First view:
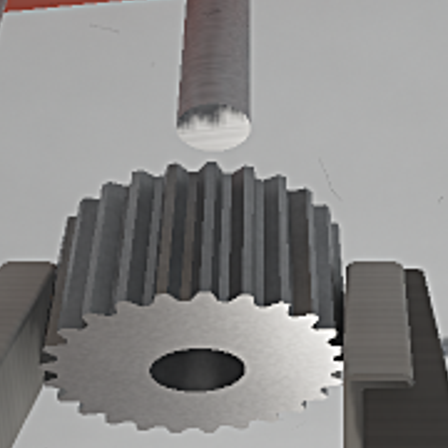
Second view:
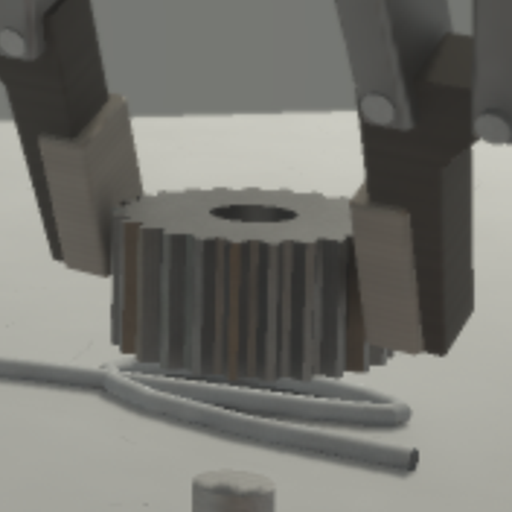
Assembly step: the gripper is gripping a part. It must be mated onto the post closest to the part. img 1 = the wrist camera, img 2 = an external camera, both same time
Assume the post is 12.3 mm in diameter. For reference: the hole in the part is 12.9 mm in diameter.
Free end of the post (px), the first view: (213, 127)
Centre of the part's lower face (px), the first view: (204, 246)
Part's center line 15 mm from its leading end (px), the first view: (199, 339)
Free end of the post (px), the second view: (233, 483)
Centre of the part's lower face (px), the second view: (250, 343)
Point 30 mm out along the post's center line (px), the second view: (236, 285)
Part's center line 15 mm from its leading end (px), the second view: (252, 243)
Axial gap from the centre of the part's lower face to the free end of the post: 20.9 mm
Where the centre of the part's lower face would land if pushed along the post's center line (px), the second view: (248, 479)
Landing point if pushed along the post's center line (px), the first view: (209, 139)
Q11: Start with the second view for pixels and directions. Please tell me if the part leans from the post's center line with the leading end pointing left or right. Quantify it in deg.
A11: 0°
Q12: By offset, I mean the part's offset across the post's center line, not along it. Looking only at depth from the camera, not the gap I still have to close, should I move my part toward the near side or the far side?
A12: Toward the near side.
